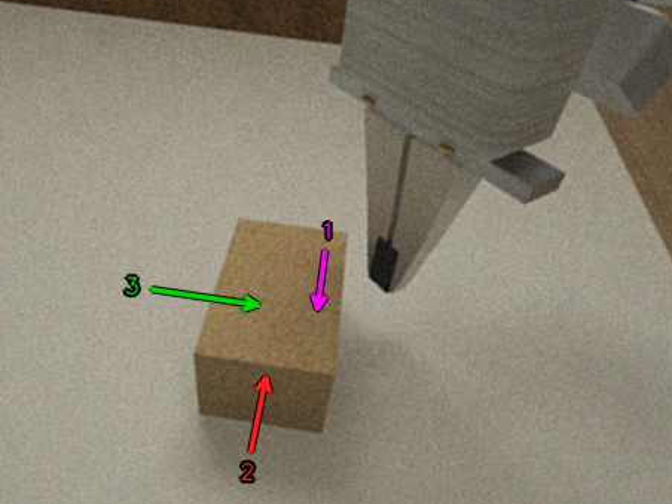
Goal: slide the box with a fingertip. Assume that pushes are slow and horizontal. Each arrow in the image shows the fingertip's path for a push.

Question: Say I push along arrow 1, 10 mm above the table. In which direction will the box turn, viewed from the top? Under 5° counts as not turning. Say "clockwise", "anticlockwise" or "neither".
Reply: clockwise
